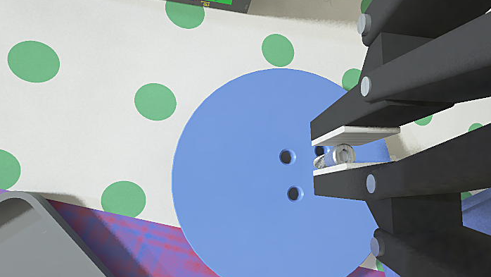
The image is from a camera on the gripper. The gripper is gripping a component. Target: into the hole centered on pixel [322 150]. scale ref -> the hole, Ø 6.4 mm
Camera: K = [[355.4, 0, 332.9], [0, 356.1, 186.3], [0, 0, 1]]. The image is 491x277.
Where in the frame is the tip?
[319, 162]

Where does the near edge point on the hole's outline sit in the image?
[316, 152]

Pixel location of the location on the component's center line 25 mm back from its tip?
[342, 156]

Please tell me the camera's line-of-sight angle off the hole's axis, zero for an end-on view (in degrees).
22 deg

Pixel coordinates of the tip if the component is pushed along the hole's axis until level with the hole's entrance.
[309, 165]

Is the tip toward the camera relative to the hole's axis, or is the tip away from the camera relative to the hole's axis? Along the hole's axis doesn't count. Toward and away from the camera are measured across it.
Toward

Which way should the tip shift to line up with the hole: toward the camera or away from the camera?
Away

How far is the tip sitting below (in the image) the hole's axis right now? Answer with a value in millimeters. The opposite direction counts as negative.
5
